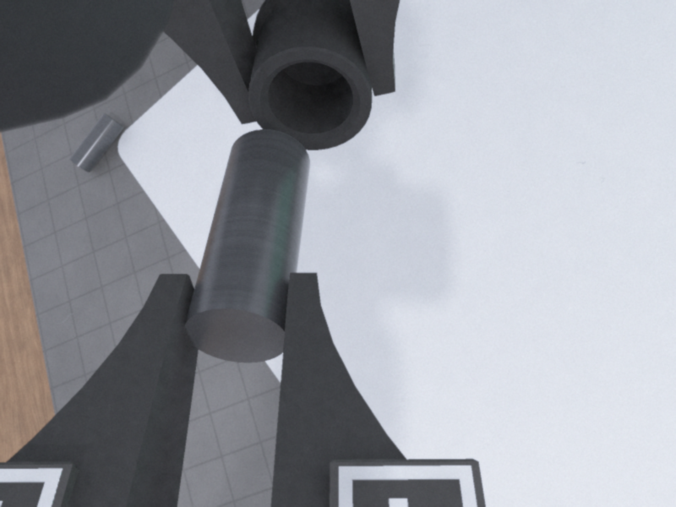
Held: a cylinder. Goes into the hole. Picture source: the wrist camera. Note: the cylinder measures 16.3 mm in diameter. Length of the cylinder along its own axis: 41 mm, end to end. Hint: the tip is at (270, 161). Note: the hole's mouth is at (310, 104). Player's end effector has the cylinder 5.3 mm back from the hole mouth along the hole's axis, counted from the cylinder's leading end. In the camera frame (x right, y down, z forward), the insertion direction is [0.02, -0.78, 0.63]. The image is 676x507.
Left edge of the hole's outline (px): (267, 98)
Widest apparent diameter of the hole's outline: 86 px
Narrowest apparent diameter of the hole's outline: 71 px
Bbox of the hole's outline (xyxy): [267, 66, 352, 137]
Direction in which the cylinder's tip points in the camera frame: [0.05, -0.77, 0.63]
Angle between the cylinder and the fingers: 3°
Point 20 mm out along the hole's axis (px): (304, 175)
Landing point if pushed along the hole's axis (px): (272, 144)
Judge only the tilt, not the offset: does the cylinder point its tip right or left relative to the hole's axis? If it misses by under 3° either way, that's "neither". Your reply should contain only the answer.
neither
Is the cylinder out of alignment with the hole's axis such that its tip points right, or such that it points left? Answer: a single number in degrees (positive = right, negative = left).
2
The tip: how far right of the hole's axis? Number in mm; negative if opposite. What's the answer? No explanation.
-6.6
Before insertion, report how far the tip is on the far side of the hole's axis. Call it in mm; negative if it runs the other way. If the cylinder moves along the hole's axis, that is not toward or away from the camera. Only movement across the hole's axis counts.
11.2
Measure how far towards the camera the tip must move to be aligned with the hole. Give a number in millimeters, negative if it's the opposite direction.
11.2
